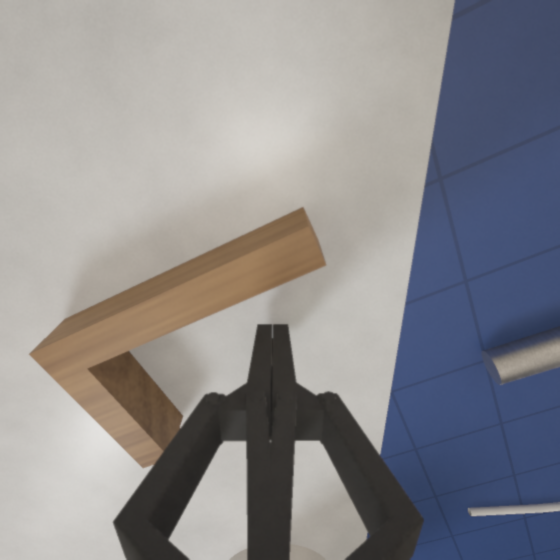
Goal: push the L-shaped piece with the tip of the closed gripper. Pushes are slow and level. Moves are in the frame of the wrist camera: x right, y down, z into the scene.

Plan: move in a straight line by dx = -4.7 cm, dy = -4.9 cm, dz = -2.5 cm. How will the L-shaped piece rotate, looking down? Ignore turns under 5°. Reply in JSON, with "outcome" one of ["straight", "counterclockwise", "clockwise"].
{"outcome": "counterclockwise"}
